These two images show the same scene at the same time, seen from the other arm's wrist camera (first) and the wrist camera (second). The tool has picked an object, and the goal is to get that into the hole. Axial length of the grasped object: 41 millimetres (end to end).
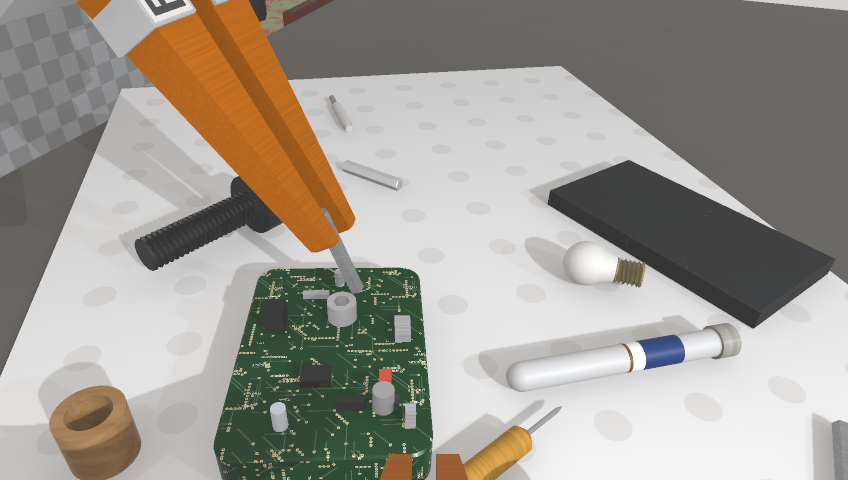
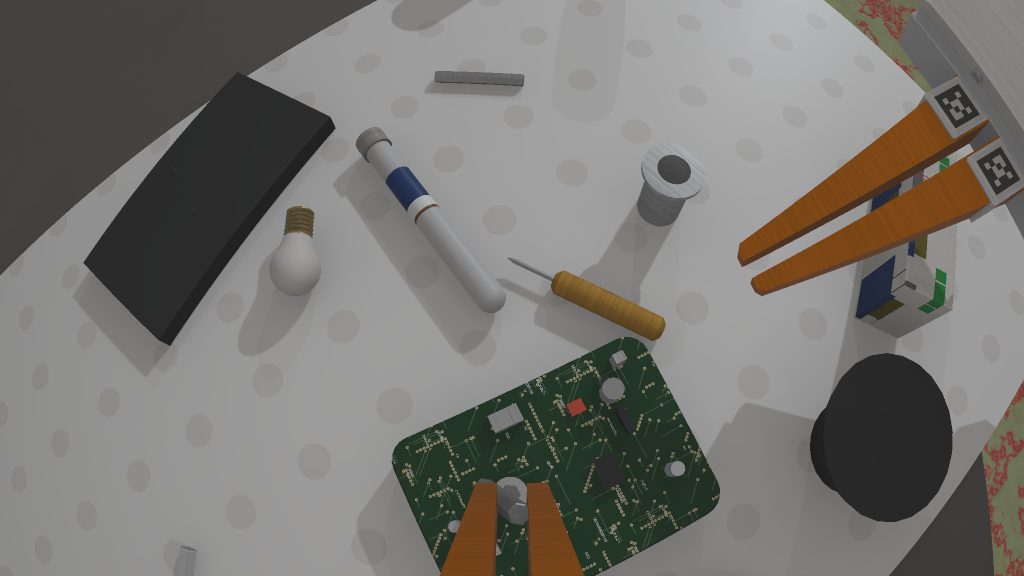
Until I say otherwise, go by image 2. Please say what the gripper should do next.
Tilt the object's back end 16° to the left and 9° toward the top of the picture, pivoting on its tip. Twist it 6° anticlockwise, as seen from its back end. Shift the object 8.0 mm to the right and 2.3 mm toward the bottom of the picture. Then slide it straight in.
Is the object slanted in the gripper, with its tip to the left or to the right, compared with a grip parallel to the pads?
left
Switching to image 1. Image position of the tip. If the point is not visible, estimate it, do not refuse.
[356, 288]
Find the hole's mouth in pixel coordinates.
[341, 301]
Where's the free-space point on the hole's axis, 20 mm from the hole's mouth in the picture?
[339, 258]
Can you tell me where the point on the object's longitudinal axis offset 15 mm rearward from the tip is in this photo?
[344, 263]
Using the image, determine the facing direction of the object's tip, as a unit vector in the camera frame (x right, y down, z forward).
[0.22, 0.67, 0.71]
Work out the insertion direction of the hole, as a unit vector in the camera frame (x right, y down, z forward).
[-0.04, 0.82, 0.57]
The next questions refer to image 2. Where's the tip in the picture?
[483, 486]
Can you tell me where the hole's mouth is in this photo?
[510, 494]
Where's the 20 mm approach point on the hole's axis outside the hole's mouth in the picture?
[508, 495]
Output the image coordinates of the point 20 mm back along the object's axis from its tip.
[499, 498]
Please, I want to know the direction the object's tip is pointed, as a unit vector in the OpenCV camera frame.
[-0.25, 0.18, 0.95]
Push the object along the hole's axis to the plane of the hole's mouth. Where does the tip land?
[484, 486]
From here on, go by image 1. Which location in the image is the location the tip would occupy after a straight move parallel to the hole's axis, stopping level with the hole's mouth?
[356, 290]
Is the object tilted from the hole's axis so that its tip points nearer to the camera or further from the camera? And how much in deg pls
10° further
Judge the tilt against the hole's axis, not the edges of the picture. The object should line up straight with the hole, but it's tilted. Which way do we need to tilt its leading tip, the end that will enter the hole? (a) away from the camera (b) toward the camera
b
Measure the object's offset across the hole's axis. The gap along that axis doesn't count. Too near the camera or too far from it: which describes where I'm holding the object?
Too far from it.
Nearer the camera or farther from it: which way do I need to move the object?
Nearer the camera.
